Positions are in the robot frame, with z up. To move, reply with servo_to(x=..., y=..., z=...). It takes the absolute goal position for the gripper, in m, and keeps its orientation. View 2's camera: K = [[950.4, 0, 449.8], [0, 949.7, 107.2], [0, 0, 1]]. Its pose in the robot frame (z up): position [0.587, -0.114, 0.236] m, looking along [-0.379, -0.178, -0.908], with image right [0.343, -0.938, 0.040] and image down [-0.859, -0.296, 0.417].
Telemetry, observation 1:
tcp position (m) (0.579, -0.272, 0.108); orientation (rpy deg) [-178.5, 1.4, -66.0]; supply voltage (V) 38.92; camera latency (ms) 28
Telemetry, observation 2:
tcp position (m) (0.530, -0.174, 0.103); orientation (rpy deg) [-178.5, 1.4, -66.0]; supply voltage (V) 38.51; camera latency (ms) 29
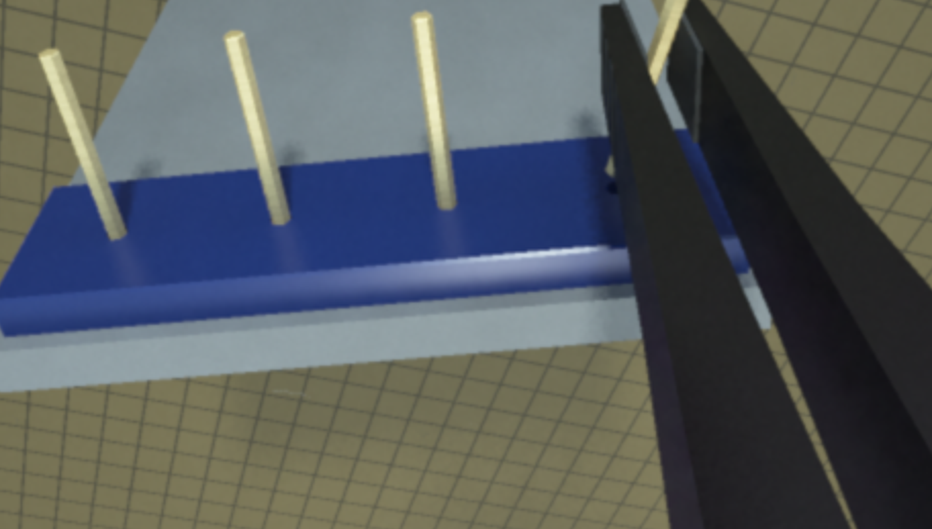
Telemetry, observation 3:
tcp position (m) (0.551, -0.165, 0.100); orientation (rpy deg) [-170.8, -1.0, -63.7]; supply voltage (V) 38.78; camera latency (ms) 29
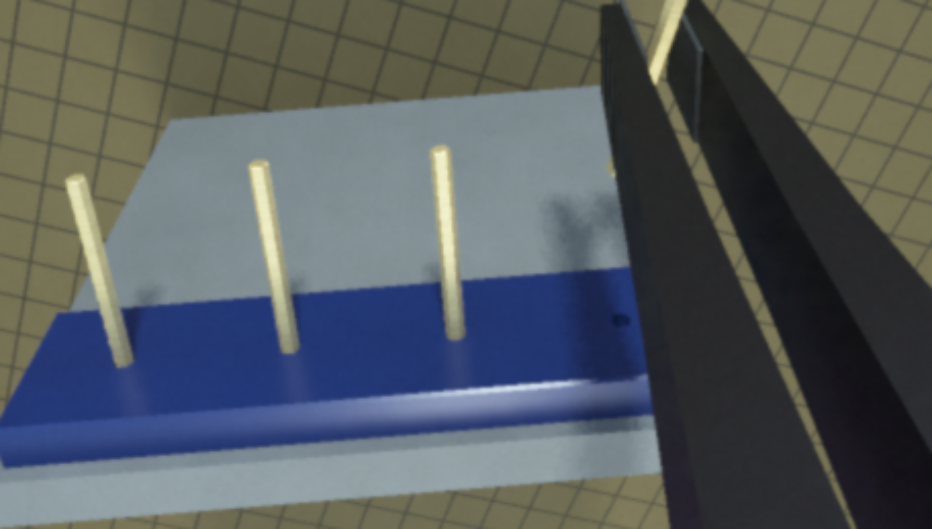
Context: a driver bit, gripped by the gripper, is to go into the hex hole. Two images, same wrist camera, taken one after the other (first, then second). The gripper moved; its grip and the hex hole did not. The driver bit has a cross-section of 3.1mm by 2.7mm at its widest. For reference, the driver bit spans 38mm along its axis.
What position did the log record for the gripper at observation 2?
(0.530, -0.174, 0.103)

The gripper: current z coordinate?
0.100

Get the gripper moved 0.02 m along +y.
servo_to(x=0.551, y=-0.145, z=0.100)
